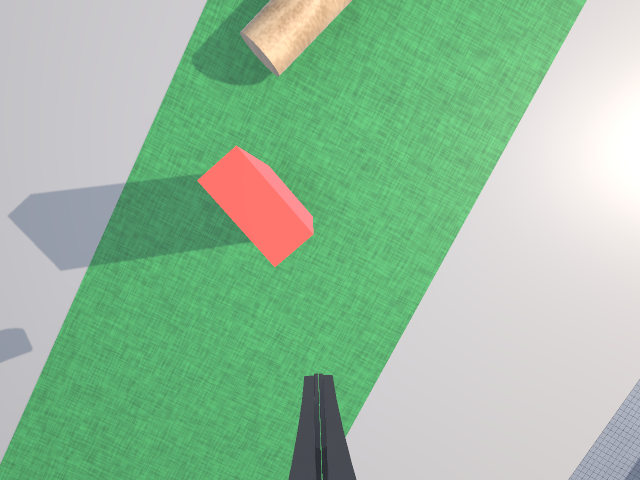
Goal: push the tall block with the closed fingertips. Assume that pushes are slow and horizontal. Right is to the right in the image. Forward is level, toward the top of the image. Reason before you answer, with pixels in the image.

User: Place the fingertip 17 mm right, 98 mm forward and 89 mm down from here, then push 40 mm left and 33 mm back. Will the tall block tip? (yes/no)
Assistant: Center of mass: (271, 203)
Path: (346, 141) to (273, 201)
The push is 62 mm up, and the edge of the base is 11 mm past the center of mass.
Tipping takes table friction over about 0.2, and most tables have more.
Answer: yes
